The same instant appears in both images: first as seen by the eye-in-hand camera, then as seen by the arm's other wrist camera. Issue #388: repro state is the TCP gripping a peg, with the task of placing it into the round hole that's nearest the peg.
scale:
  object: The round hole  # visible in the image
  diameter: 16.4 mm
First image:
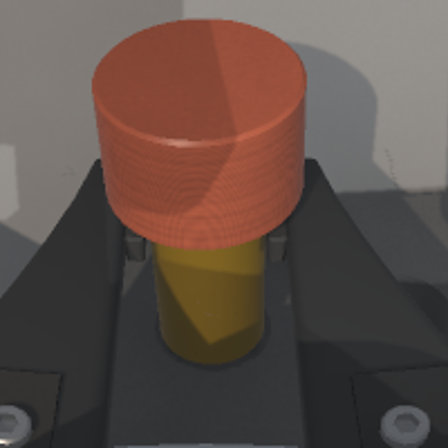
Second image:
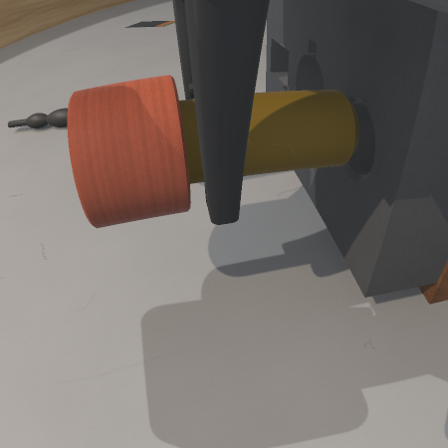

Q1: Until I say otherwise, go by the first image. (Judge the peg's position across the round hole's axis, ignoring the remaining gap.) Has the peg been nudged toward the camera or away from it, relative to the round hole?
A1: Toward it

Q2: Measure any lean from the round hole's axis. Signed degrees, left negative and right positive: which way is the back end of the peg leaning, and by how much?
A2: -2°

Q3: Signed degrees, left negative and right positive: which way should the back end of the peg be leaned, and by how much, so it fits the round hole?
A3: +2°

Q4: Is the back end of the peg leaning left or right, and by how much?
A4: Left, 2°
